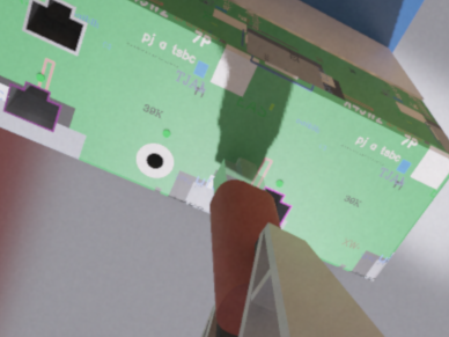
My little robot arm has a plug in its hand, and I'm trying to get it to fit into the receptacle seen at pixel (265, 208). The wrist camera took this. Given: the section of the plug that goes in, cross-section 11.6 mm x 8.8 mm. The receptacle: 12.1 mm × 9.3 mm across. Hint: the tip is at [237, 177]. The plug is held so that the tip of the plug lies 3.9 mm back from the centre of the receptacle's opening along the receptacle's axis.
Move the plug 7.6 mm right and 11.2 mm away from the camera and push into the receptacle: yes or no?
No. Tilt the plug's tail end 5 deg left, pivoting on its tip. Roll it 3 deg counterclockwise, as seen from its tail end. Then make that move, and guide it straight in.
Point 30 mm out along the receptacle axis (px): [267, 270]
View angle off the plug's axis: 26 deg
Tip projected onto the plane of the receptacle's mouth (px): [238, 171]
